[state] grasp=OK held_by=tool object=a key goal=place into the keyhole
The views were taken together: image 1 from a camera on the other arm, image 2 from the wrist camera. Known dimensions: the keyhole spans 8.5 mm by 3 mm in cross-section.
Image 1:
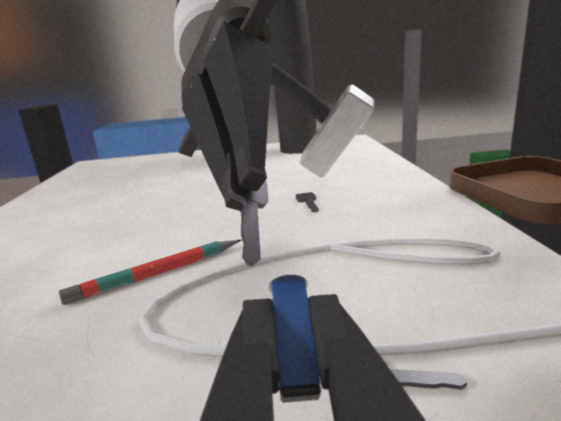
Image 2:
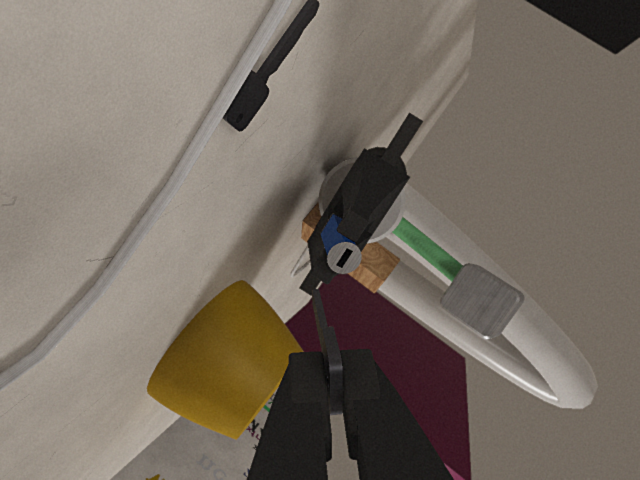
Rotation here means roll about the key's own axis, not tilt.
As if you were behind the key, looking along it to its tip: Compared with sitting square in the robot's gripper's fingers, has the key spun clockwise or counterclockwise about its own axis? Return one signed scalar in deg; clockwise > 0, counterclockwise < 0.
-0.1
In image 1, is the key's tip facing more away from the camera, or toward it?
toward
